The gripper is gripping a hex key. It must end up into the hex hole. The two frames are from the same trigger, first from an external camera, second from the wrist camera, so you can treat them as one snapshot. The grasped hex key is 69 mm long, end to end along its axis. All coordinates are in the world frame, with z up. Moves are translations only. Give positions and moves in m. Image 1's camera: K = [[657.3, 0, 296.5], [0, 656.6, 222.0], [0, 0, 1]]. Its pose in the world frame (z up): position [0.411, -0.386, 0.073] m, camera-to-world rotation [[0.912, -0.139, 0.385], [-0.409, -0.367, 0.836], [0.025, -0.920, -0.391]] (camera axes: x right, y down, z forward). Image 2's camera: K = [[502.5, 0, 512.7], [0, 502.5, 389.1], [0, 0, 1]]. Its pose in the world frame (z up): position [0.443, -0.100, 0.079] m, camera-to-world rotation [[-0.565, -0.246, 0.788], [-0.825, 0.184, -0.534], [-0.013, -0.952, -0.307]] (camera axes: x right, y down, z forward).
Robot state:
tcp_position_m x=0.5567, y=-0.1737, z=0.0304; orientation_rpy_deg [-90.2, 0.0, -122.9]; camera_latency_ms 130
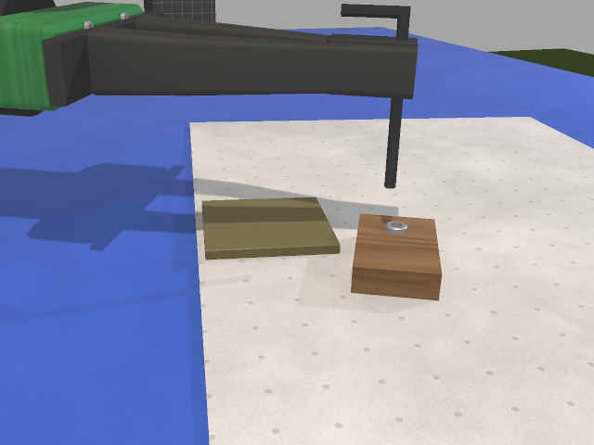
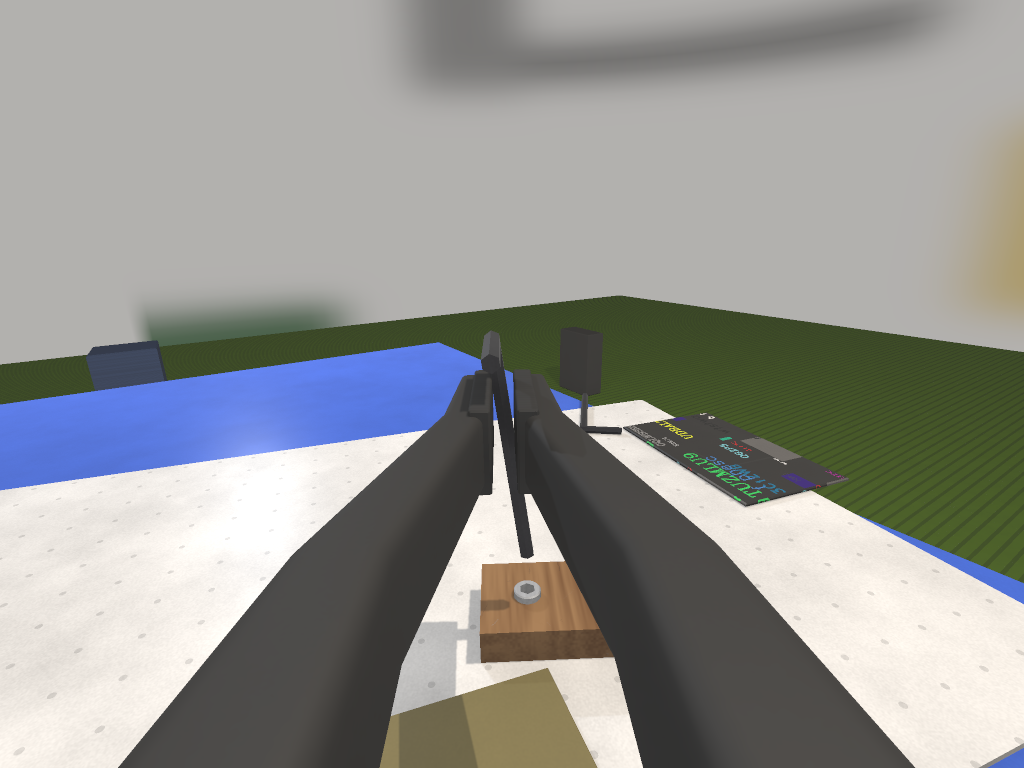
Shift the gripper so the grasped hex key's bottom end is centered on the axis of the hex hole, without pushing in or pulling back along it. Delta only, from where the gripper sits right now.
x=0.0033, y=-0.0023, z=0.0000
